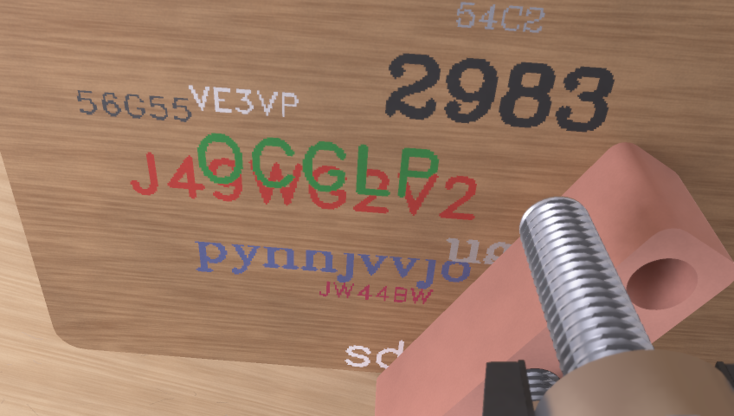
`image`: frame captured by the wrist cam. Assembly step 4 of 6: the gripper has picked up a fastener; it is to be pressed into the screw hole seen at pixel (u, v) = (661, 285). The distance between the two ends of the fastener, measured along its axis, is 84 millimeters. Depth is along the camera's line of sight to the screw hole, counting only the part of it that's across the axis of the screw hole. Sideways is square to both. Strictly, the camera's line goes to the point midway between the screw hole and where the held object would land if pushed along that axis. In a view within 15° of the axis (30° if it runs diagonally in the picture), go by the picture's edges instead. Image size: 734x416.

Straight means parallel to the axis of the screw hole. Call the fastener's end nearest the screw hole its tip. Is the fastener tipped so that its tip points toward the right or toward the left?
Its tip points toward the left.
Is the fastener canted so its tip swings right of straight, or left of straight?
Left
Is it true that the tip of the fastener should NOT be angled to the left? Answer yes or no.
yes
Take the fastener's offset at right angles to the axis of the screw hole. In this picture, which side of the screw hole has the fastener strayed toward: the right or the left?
It has strayed toward the left.
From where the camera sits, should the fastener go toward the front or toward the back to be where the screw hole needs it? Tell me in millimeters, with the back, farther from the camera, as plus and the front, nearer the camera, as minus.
+36.1 mm
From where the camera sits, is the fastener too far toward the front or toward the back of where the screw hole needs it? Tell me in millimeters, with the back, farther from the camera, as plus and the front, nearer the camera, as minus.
-36.1 mm
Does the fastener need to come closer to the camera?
No.
